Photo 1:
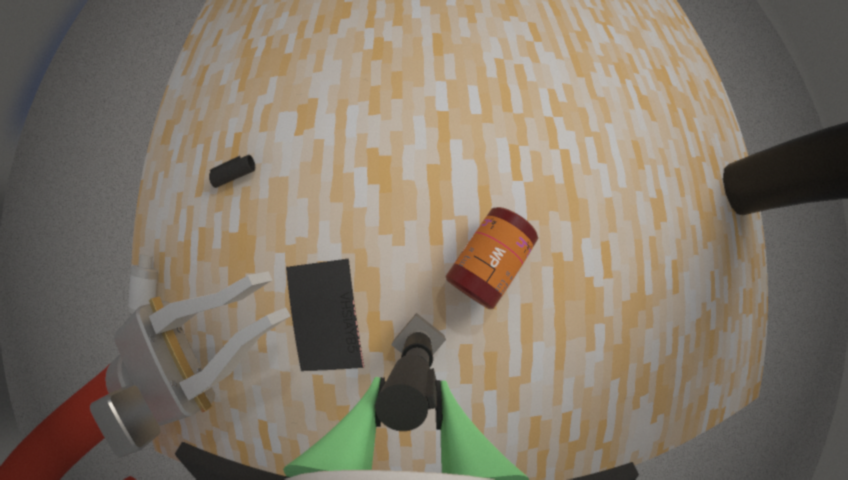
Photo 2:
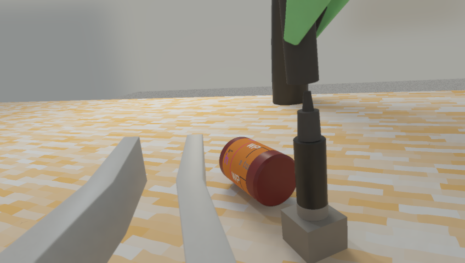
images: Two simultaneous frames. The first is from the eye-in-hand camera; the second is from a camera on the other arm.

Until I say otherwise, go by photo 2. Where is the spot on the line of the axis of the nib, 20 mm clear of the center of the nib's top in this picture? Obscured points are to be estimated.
(305, 52)
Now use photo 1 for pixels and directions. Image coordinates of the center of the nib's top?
(415, 372)
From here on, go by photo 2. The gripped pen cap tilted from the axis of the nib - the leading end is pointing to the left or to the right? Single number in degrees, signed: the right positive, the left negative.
+2
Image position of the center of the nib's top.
(307, 91)
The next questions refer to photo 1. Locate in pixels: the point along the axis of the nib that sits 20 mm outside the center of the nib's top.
(414, 386)
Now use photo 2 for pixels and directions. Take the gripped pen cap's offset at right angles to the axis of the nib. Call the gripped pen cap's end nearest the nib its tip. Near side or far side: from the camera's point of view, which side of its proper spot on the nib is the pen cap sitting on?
Near side
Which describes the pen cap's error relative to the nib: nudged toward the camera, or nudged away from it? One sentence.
It's nudged toward the camera.
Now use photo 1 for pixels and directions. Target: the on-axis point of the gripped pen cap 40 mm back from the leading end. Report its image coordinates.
(402, 404)
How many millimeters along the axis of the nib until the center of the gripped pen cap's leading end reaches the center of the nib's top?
5 mm
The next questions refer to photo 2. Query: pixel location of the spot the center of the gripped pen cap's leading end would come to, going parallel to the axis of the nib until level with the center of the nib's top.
(303, 92)
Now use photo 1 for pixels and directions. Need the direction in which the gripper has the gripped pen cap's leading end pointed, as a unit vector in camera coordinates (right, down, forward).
[0.04, 0.16, 0.99]
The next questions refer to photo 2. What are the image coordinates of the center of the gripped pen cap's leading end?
(302, 82)
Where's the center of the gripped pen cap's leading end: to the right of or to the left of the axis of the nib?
Left
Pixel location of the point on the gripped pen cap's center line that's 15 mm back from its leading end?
(300, 52)
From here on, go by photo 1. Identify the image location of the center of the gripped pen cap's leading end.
(411, 372)
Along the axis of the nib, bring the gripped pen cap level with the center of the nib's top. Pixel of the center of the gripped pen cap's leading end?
(412, 369)
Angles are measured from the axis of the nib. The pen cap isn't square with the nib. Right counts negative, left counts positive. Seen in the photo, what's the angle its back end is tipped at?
2°
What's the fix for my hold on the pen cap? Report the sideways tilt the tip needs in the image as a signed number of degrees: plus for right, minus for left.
-2°
